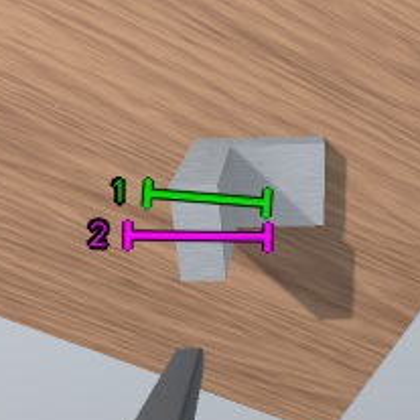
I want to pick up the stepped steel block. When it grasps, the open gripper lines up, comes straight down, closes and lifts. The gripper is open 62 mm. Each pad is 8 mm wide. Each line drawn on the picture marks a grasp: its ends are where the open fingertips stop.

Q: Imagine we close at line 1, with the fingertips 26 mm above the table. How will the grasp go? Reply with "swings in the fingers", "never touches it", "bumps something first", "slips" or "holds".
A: holds
